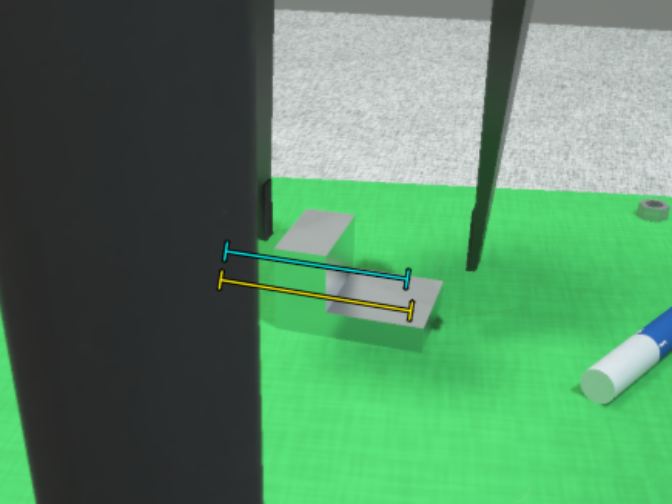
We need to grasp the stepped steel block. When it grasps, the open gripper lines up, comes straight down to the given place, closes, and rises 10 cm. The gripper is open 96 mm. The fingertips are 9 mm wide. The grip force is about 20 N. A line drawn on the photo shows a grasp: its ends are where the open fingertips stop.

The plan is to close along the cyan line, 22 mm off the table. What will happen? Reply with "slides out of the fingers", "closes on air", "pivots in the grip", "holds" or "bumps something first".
holds
